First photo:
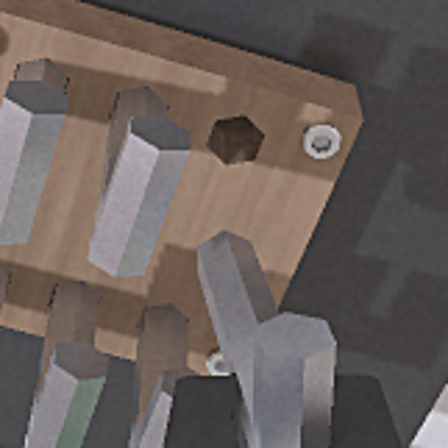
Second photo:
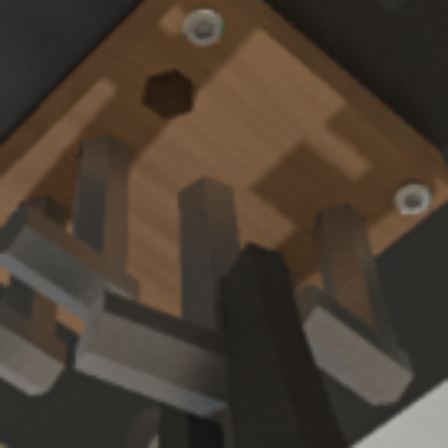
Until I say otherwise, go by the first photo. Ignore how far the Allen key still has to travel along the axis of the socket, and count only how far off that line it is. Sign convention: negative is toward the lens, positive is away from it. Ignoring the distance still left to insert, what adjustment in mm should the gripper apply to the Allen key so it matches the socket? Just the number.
-7
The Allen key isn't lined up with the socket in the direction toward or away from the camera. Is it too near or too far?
Too far
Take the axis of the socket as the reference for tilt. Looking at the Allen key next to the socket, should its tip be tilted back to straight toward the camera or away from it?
Its tip should be tilted back toward the camera.
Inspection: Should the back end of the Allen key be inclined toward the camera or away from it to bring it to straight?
The back end should be inclined 4° away from the camera.
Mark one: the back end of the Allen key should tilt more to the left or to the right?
left
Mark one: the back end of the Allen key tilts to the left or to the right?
right
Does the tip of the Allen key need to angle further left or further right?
Further right
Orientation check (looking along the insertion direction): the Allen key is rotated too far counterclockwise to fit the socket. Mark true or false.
True
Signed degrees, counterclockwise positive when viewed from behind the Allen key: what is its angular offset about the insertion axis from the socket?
+18
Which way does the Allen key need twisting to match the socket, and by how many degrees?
Clockwise, 18°
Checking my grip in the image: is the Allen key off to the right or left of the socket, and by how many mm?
Left, 3 mm
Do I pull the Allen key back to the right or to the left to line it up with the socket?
right
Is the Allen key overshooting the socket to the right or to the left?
left
